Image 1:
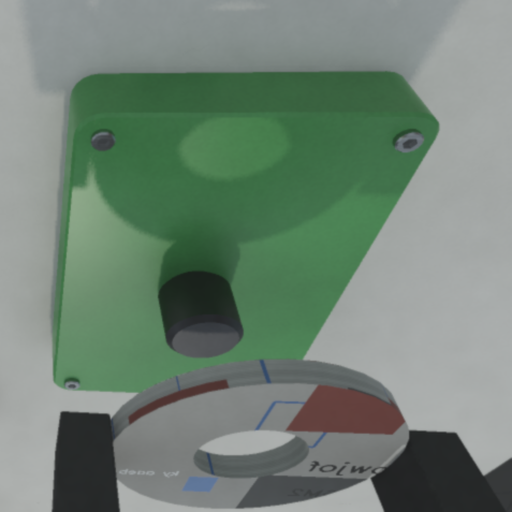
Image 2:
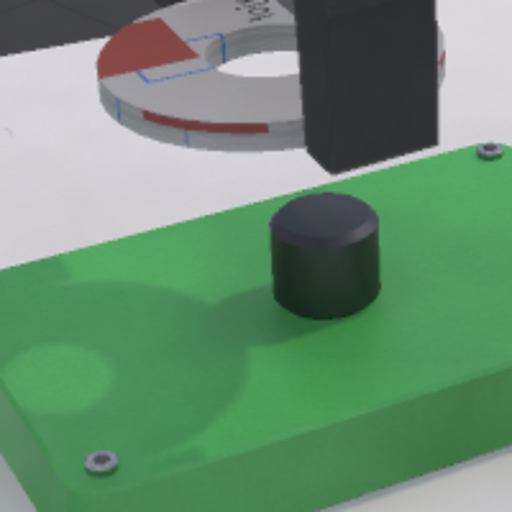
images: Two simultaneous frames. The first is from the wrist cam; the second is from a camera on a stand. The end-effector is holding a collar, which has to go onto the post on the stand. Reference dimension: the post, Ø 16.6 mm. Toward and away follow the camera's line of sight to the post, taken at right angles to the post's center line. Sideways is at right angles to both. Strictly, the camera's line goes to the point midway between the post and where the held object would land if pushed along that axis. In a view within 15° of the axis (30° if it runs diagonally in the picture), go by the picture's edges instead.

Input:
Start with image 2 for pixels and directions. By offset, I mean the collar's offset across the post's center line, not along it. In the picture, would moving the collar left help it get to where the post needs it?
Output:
No

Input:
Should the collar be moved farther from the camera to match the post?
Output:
Yes

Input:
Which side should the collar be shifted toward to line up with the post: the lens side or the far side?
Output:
the far side

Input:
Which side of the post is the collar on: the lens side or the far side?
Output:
the lens side
